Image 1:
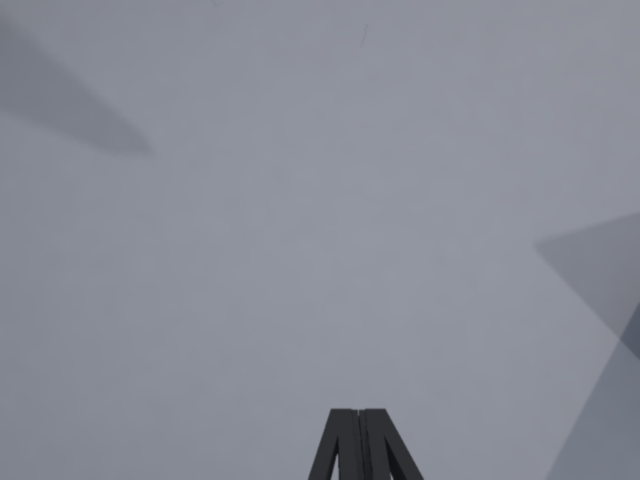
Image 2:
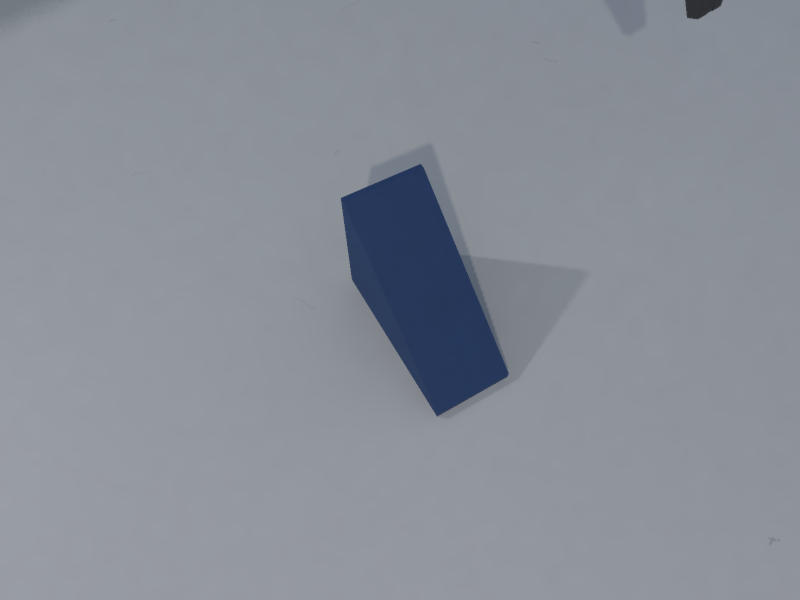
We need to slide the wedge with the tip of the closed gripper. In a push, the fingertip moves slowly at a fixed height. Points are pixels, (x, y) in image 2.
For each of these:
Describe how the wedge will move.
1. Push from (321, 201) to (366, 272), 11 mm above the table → It slides, and turns counterclockwise by about 10° (seen from above).
